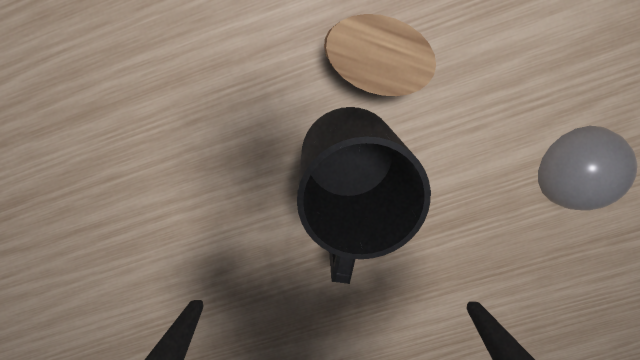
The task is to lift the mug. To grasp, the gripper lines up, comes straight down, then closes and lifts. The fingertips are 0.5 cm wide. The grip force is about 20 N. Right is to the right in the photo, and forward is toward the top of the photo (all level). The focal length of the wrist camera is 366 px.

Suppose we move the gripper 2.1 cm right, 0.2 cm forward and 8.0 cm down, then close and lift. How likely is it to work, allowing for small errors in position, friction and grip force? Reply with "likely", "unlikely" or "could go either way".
likely

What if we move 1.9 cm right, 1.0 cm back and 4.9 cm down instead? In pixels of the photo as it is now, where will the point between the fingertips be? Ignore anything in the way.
(369, 254)

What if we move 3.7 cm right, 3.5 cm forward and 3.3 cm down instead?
(422, 181)

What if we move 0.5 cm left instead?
(322, 305)

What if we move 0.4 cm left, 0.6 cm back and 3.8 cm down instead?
(321, 261)

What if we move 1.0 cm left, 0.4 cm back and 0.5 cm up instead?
(309, 324)
